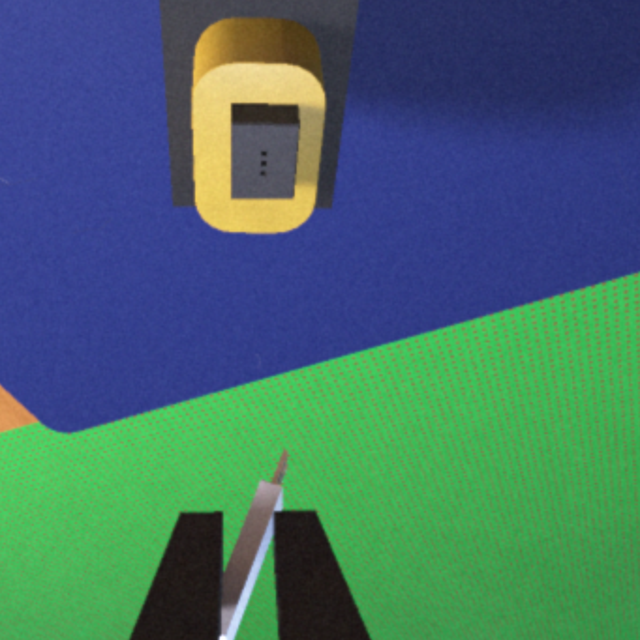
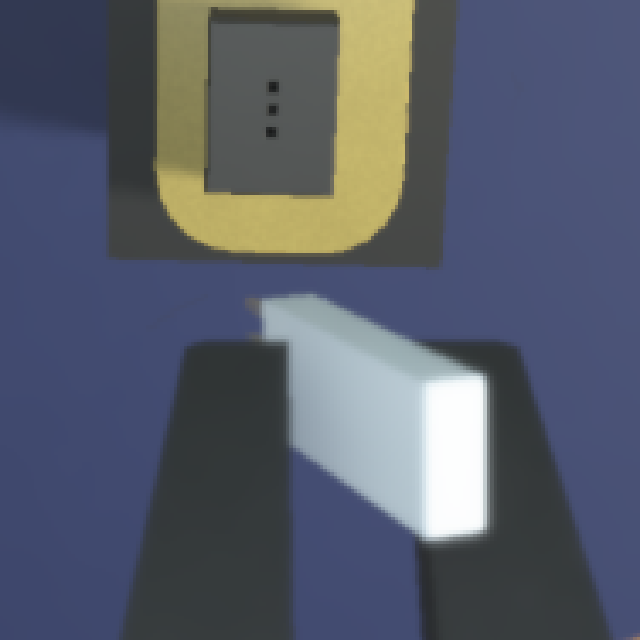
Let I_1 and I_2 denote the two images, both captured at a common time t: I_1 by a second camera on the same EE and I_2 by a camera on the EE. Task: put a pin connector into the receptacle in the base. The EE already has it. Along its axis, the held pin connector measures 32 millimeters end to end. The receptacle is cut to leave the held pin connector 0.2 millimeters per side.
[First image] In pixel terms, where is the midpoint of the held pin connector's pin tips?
(285, 458)
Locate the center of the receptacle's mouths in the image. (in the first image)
(263, 163)
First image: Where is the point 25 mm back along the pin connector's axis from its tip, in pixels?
(231, 600)
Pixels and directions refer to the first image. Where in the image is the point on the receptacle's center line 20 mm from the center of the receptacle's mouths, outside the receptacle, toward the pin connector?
(266, 223)
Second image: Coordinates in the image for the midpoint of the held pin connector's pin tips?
(251, 339)
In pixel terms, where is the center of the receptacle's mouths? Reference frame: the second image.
(271, 110)
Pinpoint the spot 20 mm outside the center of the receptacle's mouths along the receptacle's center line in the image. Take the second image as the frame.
(272, 153)
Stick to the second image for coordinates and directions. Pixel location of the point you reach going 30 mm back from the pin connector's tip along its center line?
(443, 451)
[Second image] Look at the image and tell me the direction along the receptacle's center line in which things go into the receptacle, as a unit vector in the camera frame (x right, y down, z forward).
[0.00, -0.33, 0.94]
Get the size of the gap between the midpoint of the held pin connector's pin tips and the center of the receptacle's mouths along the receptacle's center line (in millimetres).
77.3 mm
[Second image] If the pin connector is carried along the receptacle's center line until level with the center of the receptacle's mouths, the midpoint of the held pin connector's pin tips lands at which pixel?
(255, 102)
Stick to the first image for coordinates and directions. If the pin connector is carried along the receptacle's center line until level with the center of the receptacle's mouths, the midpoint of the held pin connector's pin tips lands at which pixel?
(272, 167)
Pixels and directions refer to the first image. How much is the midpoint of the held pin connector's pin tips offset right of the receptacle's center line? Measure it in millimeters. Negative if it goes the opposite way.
1.7
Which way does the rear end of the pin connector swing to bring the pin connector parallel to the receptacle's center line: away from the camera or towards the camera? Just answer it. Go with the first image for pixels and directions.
Towards
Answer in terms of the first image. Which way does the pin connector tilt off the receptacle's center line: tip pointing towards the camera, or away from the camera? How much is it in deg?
Towards, 6°
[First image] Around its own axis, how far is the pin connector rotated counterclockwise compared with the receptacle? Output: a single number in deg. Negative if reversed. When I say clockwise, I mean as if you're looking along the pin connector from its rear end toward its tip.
2
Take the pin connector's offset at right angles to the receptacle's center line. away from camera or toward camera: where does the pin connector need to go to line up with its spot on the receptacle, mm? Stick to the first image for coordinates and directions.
toward camera, 1.0 mm
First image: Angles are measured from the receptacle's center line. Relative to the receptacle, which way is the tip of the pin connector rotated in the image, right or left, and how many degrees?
Right, 21 degrees
